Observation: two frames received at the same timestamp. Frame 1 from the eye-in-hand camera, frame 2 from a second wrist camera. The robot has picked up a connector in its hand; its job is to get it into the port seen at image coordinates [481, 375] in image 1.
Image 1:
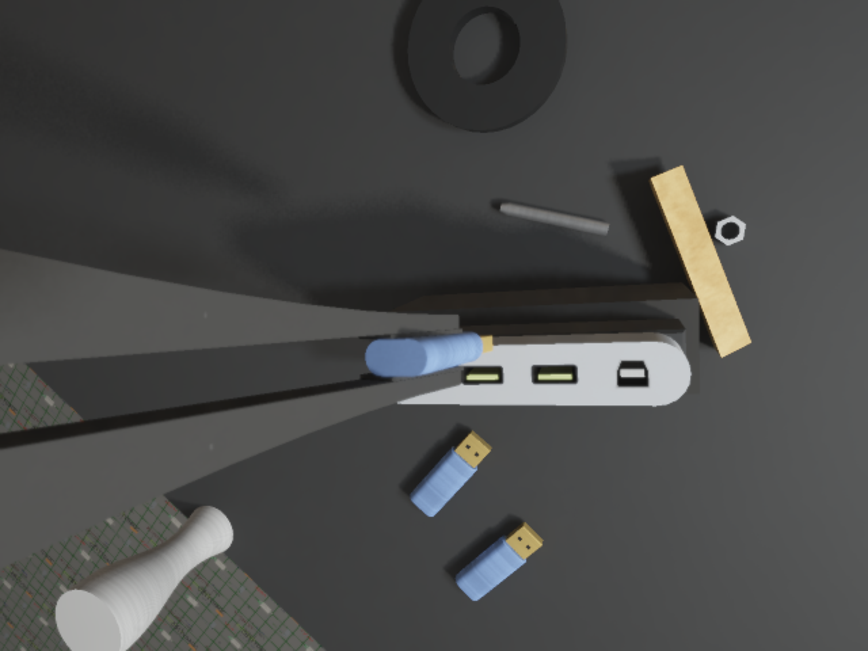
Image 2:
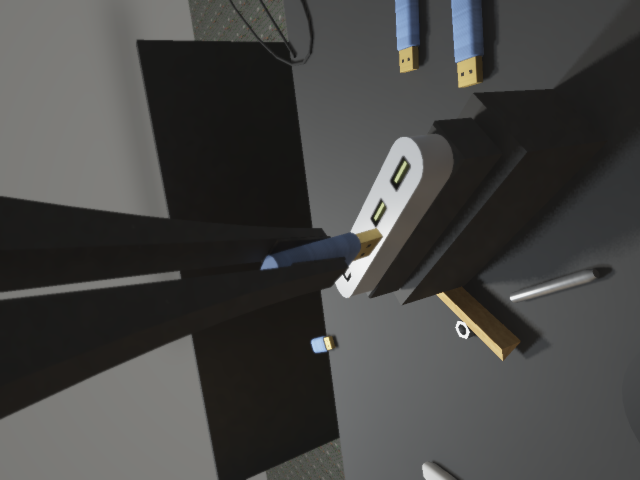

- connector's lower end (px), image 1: [473, 343]
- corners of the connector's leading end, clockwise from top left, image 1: [453, 335], [492, 335], [493, 351], [454, 351]
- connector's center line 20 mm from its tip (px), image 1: [444, 348]
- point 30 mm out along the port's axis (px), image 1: [457, 406]
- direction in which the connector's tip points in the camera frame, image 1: [0.42, -0.03, 0.91]
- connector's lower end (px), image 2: [373, 242]
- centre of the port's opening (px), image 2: [378, 213]
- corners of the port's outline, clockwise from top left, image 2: [381, 198], [387, 208], [375, 228], [370, 218]
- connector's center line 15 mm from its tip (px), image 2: [343, 251]
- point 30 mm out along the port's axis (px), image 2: [310, 226]
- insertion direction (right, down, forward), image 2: [0.88, -0.18, 0.43]
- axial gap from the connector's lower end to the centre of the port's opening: 8.8 mm
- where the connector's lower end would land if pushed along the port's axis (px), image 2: [392, 237]
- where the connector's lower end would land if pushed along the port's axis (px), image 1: [479, 337]
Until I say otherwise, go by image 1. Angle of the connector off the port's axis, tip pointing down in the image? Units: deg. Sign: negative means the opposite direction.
+7.8
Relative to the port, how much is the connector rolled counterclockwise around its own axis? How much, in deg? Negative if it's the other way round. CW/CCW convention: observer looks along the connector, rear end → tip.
0.0
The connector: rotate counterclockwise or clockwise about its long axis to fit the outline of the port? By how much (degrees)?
0.0°
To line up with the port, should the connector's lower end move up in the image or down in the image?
down
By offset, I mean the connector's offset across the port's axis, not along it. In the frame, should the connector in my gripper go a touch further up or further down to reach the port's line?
down
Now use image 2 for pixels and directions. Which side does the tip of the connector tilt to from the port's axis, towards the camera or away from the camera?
away
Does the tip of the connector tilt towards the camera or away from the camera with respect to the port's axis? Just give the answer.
away
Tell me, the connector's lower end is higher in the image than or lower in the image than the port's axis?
lower
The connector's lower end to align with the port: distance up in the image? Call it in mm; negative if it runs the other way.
+10.2
